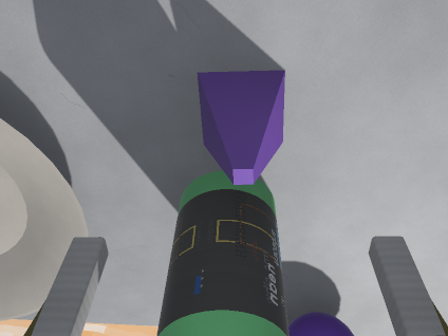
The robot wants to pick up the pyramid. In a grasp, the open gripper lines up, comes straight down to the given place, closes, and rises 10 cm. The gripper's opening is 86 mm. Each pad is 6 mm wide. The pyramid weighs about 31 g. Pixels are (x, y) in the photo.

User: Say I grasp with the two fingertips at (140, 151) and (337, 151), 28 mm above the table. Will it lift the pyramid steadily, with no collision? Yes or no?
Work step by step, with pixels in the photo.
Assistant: Way in: clear.
The fingers overlap it by 23 mm from their tips.
Width at the pads: 22 mm
Once gripped, the pads press on it about 20° from head-on.
Weight: about 31 g
Center of mass: (242, 126), 5 mm horizontally from the middle of where it's gripped
The pads can hold that.
Answer: Yes
